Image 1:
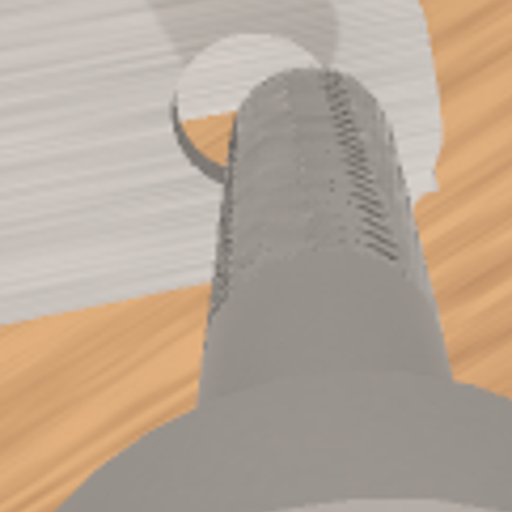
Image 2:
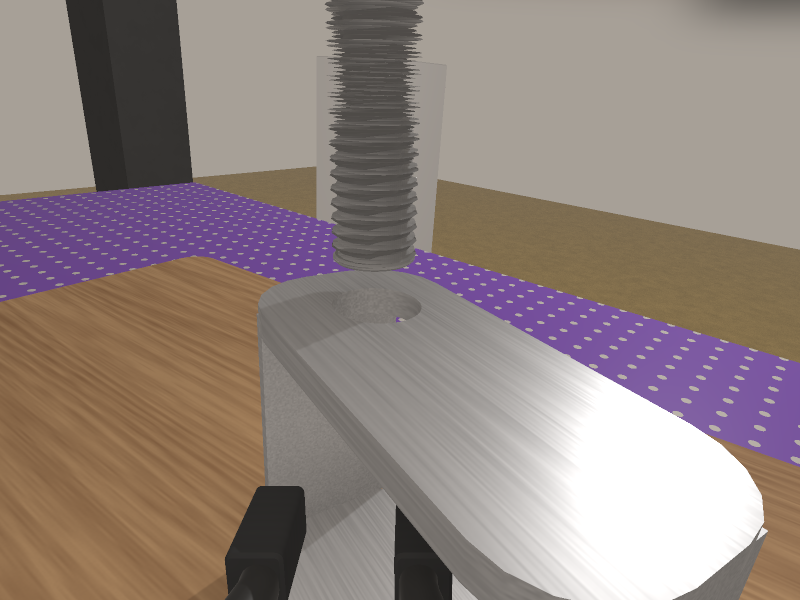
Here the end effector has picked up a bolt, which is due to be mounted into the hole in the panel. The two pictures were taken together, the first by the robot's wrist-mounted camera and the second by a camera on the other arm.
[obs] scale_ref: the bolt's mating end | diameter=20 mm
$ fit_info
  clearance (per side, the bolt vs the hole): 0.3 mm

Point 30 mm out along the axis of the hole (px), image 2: (382, 171)
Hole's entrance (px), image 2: (376, 304)
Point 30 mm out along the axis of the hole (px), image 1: (247, 195)
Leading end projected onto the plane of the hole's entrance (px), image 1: (310, 122)
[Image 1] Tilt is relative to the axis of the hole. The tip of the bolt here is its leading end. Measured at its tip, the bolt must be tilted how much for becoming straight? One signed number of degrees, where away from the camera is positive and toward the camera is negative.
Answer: -2°
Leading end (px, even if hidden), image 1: (311, 143)
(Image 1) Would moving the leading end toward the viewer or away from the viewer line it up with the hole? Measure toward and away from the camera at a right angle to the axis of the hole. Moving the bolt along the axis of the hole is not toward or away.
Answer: Toward
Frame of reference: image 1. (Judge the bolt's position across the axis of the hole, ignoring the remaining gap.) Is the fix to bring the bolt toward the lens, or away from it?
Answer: Toward the lens, 1 mm.
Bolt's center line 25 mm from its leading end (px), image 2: (374, 149)
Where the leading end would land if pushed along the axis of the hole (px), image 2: (372, 292)
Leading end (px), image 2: (374, 258)
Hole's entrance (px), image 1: (254, 112)
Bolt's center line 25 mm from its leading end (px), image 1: (315, 209)
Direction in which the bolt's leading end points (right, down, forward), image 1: [-0.17, -0.18, 0.97]
